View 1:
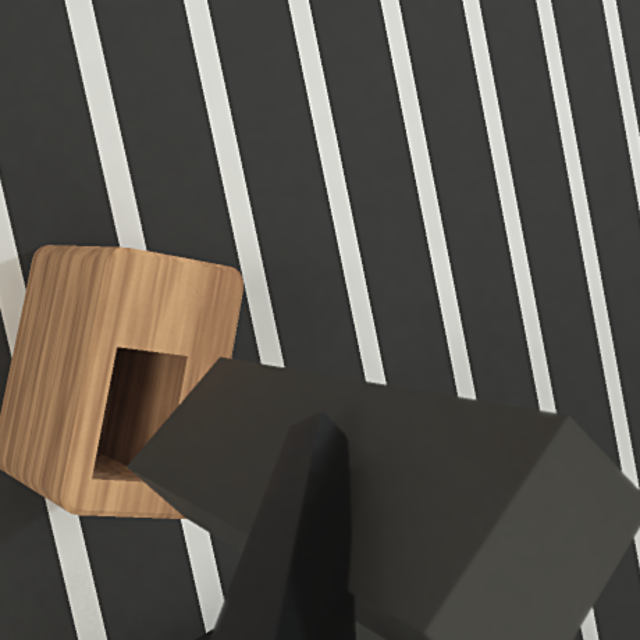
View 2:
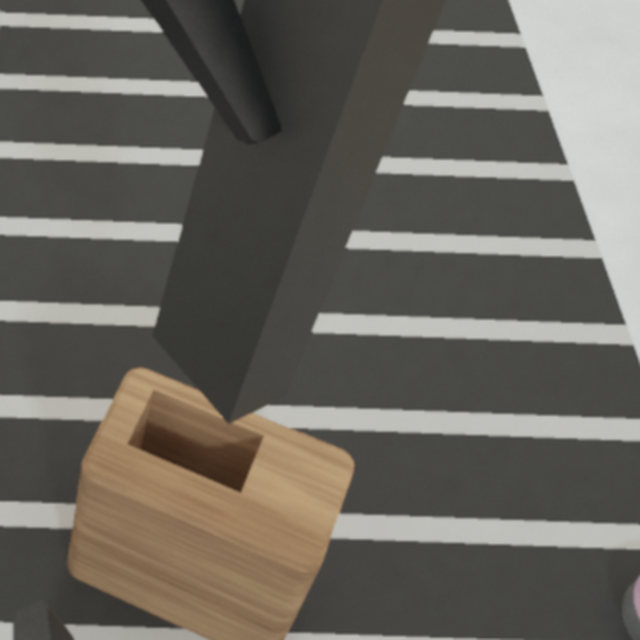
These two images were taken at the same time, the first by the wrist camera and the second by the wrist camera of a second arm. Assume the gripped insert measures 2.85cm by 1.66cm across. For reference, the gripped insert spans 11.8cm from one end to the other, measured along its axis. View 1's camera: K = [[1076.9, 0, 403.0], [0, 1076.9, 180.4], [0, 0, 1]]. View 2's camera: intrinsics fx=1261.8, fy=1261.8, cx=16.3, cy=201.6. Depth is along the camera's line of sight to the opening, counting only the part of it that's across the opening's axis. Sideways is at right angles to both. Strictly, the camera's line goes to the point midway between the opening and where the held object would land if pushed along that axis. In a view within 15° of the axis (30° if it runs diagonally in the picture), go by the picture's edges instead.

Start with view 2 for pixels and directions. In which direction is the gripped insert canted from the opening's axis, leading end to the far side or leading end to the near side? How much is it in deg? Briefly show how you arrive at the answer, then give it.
Leading end at [217, 365]
50 mm back along its center line: [271, 206]
If it were straight, that would be at [256, 224]
The difference has a component of 22.6 px to the far side
At about 3.71 px/mm, that's 22.6 / 3.71 = 6.1 mm
Its tail end leans asin(6.1 / 50) = 7° that way, so its leading end points to the near side
So: Near side, 7 degrees

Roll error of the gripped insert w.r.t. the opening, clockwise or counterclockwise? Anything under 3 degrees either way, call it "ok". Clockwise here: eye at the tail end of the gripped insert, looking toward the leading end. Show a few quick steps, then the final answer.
Across its leading end, its midline runs from [180, 323] to [257, 410]
Matched to the opening, that would run from [159, 341] to [277, 390]
So it's rolled about 33° clockwise
So: Clockwise

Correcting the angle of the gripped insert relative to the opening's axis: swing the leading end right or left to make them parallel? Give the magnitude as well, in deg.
Right, 2 degrees

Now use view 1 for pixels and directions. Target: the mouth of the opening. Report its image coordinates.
[141, 415]

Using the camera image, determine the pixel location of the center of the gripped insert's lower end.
[202, 436]

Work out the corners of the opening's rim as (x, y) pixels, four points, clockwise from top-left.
[116, 346], [187, 356], [164, 483], [91, 479]

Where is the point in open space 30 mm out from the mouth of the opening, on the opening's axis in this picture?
[197, 435]

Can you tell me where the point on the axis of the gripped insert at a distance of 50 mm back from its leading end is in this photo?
[300, 472]

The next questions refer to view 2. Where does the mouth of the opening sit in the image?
[195, 439]

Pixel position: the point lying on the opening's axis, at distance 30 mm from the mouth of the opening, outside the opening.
[214, 372]

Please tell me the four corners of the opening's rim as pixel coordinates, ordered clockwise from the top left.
[153, 389], [264, 435], [241, 493], [126, 444]

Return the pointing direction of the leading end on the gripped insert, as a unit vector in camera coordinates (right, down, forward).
[-0.11, 0.73, 0.68]

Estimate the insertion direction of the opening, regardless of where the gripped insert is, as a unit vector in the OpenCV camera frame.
[-0.03, 0.66, 0.75]

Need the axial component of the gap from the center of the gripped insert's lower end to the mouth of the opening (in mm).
32.8 mm

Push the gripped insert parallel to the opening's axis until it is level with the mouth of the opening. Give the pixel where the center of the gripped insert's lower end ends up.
[197, 440]

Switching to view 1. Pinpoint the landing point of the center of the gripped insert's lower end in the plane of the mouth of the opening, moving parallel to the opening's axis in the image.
[141, 414]

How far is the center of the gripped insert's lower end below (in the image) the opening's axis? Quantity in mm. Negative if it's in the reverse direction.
-0.3

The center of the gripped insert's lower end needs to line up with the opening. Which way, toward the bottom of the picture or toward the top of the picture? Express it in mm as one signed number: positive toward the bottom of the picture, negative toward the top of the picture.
0.3
